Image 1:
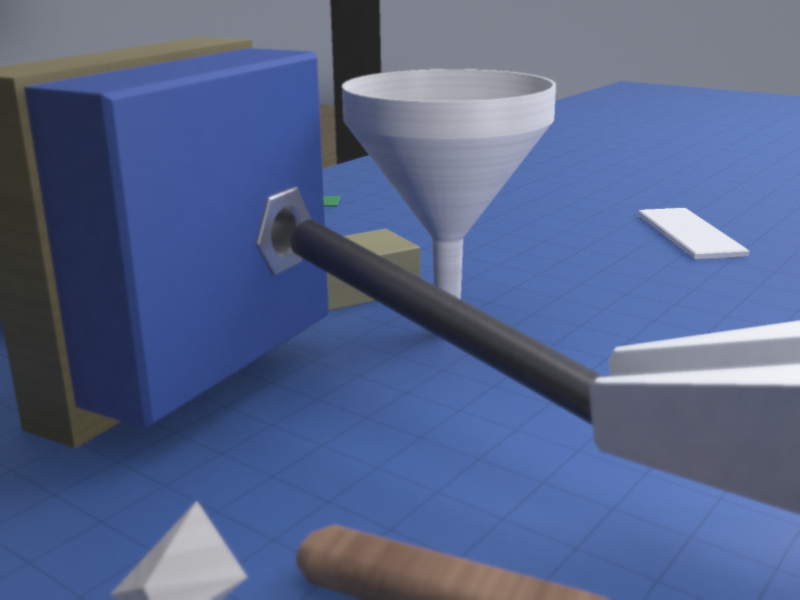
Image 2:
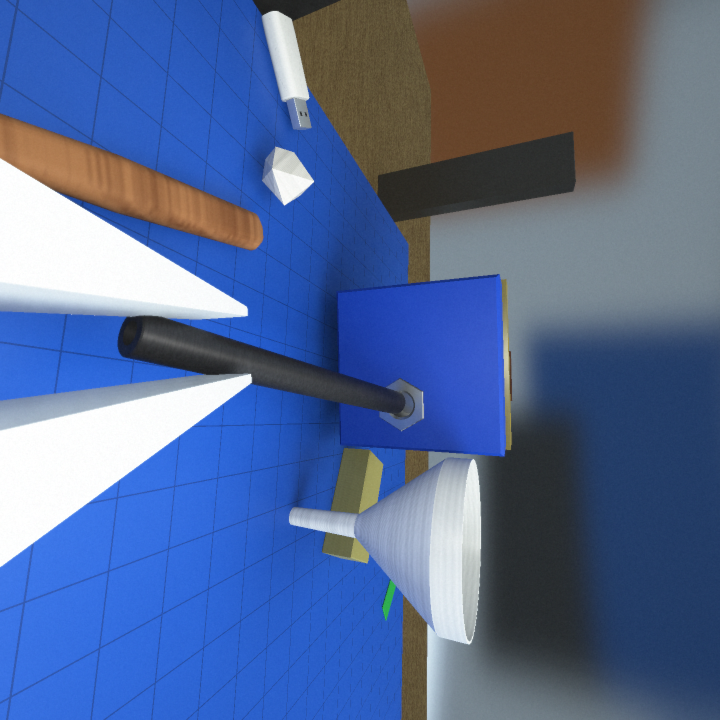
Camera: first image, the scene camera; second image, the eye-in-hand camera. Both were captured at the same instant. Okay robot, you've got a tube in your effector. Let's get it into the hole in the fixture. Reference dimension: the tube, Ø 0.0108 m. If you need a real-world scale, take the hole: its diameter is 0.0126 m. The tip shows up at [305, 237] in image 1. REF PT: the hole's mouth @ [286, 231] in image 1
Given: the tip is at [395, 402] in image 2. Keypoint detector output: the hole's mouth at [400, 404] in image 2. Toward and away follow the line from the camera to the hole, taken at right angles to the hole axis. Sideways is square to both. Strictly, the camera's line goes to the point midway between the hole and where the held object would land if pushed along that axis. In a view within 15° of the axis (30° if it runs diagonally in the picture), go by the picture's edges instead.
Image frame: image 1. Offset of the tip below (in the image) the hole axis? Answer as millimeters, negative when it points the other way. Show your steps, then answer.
Tip at [305, 237], hole at [286, 231]
Gap along the axis ≈ 7.6 mm
Pushed straight in, it lands at [282, 233]
Its miss has a component of 3.0 px toward the bottom of the picture
Scale that way ≈ 3.55 px/mm
Offset = 3.0 / 3.55 = 0.8 mm
So: 0.8

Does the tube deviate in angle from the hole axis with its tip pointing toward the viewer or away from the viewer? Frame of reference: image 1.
Away

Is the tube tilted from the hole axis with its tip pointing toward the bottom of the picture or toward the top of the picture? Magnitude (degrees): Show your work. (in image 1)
Tip at [305, 237]
50 mm back along its center line: [441, 313]
If it were straight, that would be at [468, 264]
The difference has a component of 51.9 px toward the bottom of the picture
At about 4.0 px/mm, that's 51.9 / 4.0 = 13.0 mm
Its rear end leans asin(13.0 / 50) = 15° that way, so its tip points toward the top of the picture
So: 15° up
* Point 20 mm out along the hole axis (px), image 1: [346, 241]
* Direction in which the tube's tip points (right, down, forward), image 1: [-0.73, -0.41, 0.55]
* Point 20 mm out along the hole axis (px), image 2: [387, 409]
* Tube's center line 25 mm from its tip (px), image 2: [366, 395]
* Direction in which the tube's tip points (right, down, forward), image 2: [0.55, 0.22, 0.81]
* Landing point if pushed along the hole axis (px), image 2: [399, 401]
